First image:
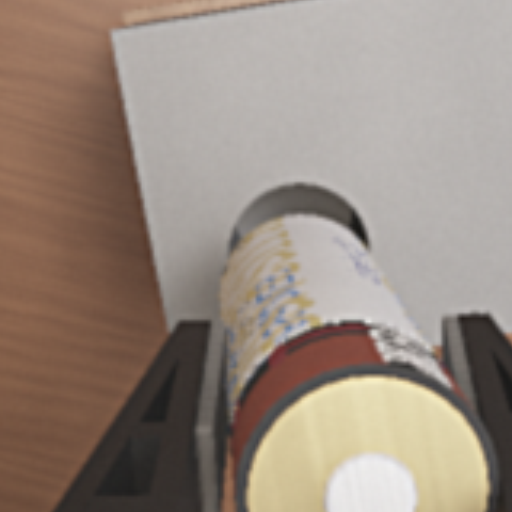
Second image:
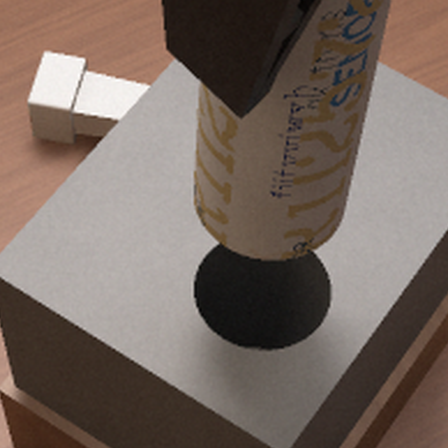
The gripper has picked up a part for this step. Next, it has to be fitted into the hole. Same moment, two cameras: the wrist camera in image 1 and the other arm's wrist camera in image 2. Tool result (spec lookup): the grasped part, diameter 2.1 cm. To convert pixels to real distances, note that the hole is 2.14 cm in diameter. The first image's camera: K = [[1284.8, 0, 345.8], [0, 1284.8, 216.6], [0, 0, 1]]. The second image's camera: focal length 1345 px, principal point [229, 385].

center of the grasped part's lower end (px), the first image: [299, 293]
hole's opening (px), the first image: [299, 252]
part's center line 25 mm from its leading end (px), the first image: [317, 343]
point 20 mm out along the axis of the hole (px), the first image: [304, 283]
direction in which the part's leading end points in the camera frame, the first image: [-0.11, -0.17, 0.98]
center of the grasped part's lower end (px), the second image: [269, 198]
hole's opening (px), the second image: [262, 289]
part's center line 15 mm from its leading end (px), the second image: [279, 127]
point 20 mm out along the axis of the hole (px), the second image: [270, 217]
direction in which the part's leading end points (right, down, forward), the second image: [-0.06, 0.48, 0.87]
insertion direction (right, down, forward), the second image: [-0.03, 0.45, 0.89]
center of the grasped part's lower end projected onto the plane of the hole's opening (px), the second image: [259, 292]
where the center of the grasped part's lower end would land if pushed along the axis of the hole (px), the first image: [294, 253]
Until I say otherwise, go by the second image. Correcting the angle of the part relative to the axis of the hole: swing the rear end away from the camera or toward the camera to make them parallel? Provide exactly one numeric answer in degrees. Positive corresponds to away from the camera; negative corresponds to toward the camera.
-2.5
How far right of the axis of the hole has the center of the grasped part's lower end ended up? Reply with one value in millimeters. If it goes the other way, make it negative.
-0.5
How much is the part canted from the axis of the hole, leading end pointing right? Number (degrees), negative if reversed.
-1.0
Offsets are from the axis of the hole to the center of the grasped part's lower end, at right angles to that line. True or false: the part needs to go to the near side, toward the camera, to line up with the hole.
False
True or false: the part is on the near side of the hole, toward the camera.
True
